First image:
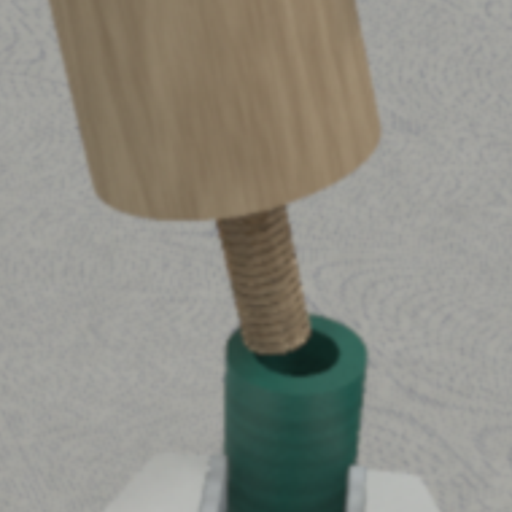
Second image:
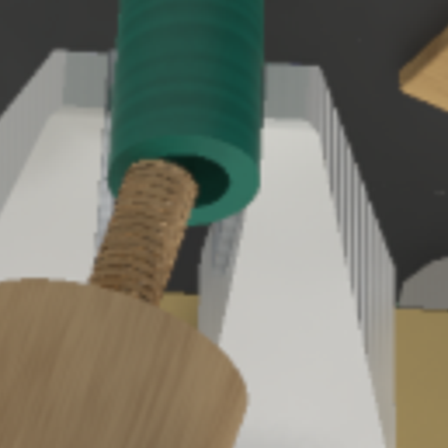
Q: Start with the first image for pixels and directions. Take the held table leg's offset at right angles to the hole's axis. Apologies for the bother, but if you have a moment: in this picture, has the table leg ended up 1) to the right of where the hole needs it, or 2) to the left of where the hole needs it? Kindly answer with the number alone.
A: 2

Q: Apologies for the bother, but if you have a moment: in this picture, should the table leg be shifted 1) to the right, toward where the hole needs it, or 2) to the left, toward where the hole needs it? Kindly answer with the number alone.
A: 1

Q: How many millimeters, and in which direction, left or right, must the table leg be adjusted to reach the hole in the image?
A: 1.7 mm, right

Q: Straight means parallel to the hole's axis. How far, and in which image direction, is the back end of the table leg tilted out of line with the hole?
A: 13° to the left

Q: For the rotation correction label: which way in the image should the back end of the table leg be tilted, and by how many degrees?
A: Right, 13°

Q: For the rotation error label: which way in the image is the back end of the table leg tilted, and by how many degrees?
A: Left, 13°

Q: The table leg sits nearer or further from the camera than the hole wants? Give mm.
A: Further, 1.1 mm.

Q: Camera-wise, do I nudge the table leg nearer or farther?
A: nearer
